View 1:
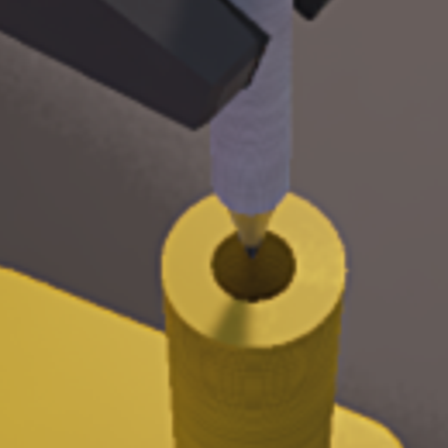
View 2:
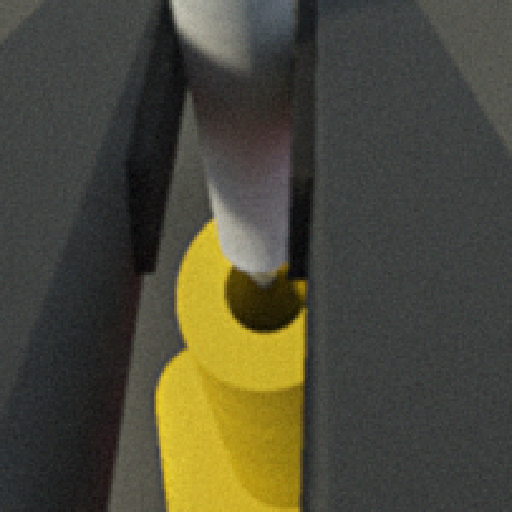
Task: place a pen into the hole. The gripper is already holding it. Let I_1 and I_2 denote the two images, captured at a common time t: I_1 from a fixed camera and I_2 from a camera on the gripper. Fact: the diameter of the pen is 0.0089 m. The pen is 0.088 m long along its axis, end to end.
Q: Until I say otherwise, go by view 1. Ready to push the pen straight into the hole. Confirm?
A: Yes. It's lined up and straight, so push it straight in.
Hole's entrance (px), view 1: (253, 264)
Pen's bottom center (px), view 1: (251, 255)
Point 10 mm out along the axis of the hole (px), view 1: (253, 223)
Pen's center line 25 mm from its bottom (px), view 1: (250, 144)
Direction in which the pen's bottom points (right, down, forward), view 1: [0.01, 0.56, 0.83]
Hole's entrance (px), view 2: (266, 288)
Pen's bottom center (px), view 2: (265, 285)
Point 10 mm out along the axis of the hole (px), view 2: (262, 258)
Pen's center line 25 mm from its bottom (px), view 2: (255, 200)
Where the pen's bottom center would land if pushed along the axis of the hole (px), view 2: (266, 291)
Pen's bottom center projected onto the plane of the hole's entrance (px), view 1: (251, 263)
